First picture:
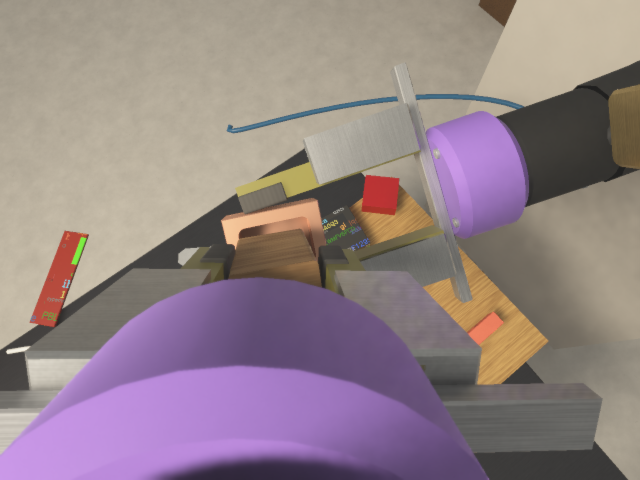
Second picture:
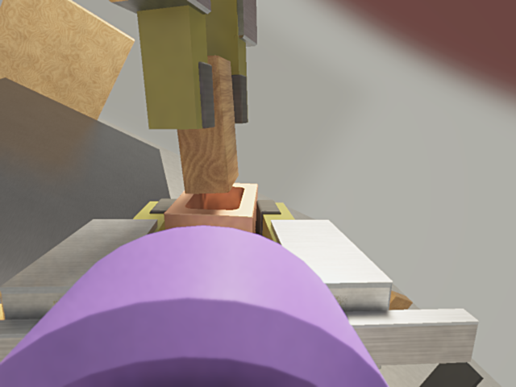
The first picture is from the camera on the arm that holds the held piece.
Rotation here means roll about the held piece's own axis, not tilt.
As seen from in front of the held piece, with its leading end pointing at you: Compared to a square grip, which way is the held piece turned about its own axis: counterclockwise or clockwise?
Clockwise
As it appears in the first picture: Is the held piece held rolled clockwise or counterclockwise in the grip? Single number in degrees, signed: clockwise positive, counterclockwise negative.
-10.1
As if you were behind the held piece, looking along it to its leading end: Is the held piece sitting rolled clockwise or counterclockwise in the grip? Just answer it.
Counterclockwise
